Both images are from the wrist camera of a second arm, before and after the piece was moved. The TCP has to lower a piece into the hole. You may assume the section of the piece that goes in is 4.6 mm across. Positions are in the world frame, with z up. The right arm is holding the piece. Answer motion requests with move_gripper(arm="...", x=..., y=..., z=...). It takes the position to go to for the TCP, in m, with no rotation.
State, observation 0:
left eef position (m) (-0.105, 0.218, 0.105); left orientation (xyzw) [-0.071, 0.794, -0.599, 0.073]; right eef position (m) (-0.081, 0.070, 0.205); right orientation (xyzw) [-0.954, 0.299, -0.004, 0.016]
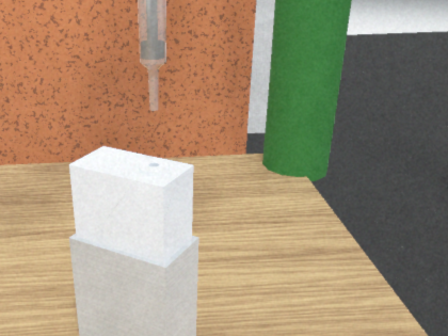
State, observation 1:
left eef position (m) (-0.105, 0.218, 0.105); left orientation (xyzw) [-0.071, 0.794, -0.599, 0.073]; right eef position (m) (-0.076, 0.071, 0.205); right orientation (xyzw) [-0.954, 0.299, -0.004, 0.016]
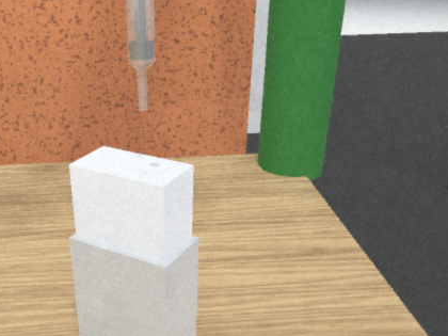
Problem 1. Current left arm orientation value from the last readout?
[-0.071, 0.794, -0.599, 0.073]
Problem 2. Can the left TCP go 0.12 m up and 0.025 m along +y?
move_gripper(arm="left", x=-0.105, y=0.243, z=0.225)
